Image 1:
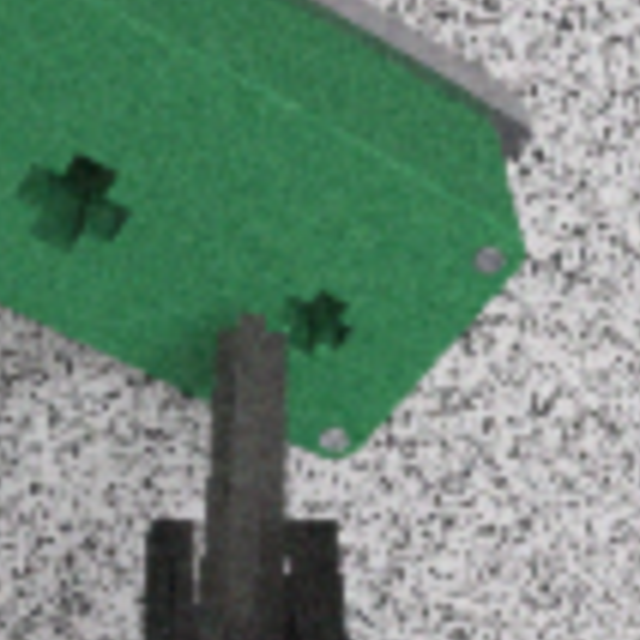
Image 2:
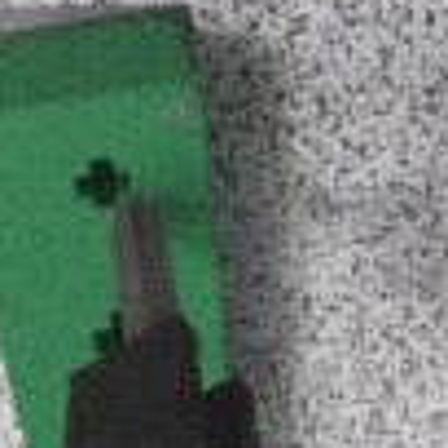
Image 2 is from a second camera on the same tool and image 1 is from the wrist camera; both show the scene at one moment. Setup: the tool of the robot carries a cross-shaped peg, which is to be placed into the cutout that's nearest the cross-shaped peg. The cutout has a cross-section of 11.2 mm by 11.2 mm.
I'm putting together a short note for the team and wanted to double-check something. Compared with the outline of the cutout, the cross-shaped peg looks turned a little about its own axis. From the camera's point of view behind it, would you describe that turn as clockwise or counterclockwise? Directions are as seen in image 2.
Counterclockwise
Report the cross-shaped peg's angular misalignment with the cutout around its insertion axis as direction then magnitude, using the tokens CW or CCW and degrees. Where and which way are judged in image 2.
CCW 30
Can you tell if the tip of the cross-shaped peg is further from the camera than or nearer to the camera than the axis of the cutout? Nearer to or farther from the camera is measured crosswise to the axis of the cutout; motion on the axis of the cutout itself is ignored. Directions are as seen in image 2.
Further
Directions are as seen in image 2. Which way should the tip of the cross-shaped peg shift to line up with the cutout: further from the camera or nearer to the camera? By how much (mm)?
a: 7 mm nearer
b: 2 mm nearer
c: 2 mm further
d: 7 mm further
a
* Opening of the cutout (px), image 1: [313, 325]
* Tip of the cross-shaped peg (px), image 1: [252, 339]
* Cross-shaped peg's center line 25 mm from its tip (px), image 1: [247, 451]
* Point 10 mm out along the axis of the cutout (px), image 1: [314, 366]
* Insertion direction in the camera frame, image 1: [0.05, -0.71, 0.70]
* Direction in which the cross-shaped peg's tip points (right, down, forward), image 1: [0.05, -0.71, 0.70]
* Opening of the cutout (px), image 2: [104, 184]
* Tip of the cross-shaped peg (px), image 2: [135, 219]
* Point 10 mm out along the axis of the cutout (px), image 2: [107, 211]
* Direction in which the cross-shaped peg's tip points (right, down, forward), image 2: [-0.09, -0.64, 0.76]
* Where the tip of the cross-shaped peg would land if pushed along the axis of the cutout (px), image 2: [134, 211]
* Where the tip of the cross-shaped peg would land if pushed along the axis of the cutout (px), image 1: [252, 328]
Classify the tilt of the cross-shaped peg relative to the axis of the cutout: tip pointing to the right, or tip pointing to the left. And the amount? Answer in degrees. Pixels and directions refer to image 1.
0°
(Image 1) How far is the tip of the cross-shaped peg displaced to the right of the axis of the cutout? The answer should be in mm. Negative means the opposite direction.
-9
